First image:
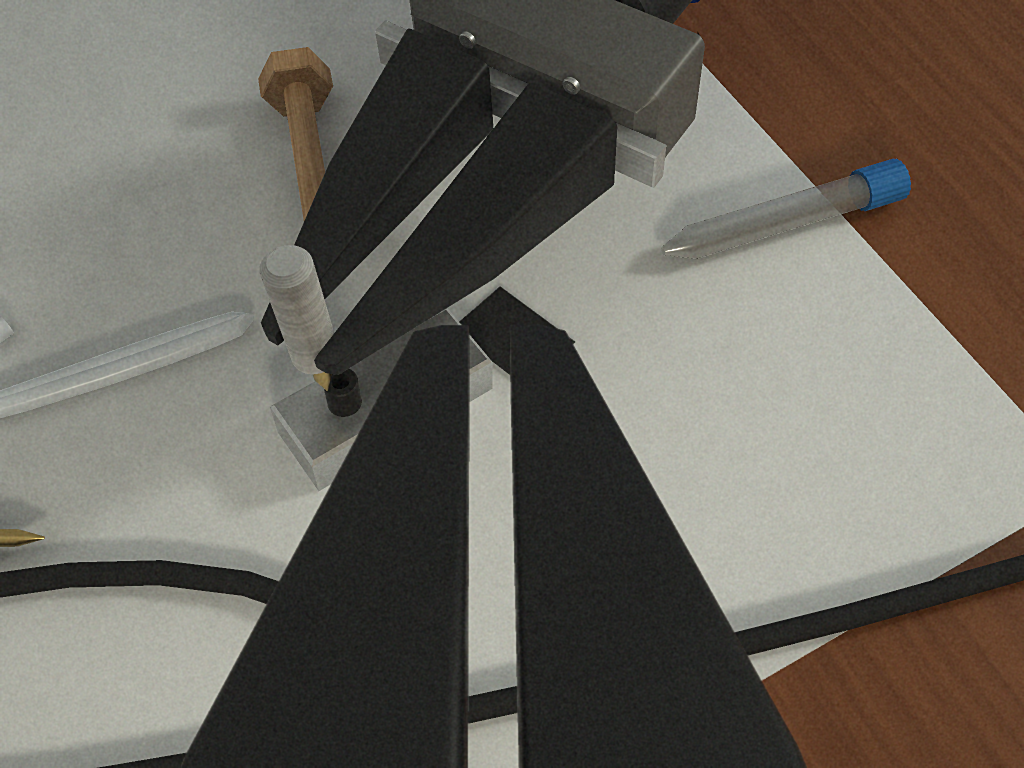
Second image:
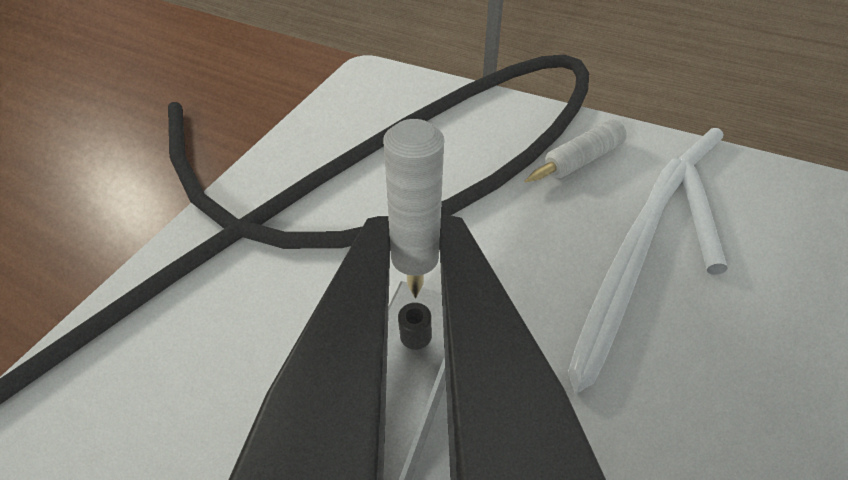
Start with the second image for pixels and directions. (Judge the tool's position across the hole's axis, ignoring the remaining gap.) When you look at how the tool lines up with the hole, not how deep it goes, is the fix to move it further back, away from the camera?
No

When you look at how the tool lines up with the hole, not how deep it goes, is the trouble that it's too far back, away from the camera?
Yes

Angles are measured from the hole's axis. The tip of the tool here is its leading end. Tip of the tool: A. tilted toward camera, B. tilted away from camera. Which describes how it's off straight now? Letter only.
A

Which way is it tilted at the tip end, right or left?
left

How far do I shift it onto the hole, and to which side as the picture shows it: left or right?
0.6 mm to the left

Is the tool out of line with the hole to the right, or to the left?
right

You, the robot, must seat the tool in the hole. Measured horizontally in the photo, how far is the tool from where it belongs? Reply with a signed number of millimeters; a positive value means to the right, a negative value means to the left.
+0.6 mm
